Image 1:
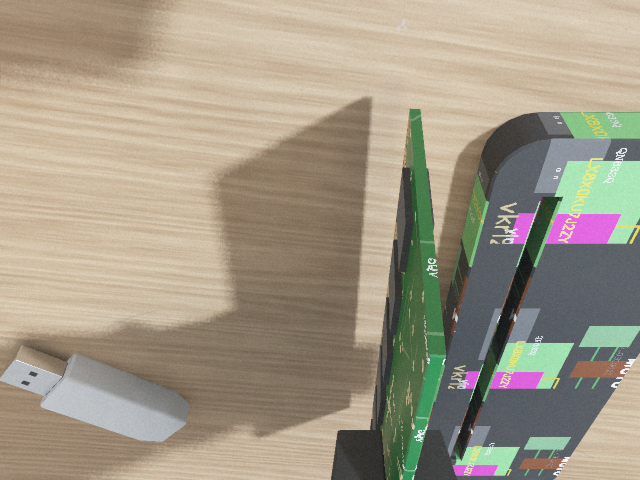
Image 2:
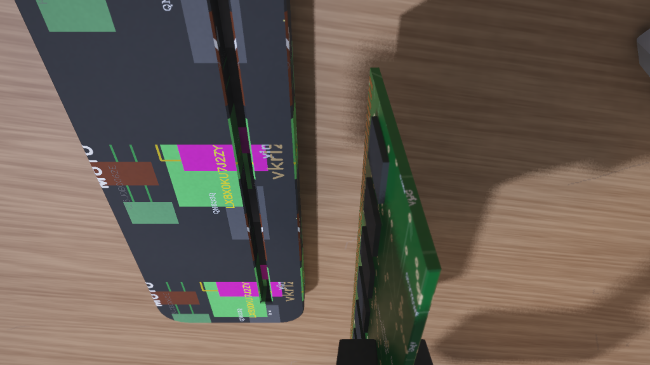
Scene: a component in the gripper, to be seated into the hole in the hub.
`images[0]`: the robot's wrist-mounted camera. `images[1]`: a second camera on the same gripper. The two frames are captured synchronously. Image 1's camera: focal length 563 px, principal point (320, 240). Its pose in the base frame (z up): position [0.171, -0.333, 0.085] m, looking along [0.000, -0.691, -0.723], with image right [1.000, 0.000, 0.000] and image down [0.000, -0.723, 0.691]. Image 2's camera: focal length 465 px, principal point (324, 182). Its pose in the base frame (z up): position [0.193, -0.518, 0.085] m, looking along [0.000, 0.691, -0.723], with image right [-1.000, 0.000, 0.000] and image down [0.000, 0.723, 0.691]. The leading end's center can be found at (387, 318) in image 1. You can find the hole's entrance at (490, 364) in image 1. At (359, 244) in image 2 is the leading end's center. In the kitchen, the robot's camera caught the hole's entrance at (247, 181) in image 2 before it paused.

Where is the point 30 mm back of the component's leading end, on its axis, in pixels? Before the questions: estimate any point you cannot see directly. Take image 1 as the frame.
(389, 457)
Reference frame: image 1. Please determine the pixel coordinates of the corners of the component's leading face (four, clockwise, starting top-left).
(407, 123), (418, 123), (375, 429), (369, 429)
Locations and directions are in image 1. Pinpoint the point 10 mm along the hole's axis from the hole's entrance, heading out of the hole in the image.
(500, 402)
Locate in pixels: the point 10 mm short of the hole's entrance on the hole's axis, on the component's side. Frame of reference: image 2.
(241, 213)
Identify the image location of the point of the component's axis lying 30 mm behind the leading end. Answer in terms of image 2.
(378, 358)
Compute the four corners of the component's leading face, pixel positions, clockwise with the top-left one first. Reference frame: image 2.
(369, 80), (377, 79), (354, 336), (349, 336)
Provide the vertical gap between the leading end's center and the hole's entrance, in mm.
2.2 mm
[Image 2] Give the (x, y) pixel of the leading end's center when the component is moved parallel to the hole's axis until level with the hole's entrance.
(359, 237)
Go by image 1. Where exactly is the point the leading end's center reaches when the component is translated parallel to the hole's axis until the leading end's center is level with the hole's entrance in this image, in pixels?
(386, 310)
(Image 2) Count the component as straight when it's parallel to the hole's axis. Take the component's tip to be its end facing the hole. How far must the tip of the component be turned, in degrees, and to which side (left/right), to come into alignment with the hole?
4 degrees, right
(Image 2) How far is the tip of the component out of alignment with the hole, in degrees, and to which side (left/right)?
4 degrees, left
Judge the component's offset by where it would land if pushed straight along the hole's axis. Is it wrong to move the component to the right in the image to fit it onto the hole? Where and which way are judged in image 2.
Yes
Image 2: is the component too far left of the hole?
no
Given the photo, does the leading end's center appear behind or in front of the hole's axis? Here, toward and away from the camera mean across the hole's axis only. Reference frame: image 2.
behind
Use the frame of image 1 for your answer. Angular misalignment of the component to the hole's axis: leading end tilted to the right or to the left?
right
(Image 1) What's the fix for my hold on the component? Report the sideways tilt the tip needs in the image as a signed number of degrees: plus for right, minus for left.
-4°
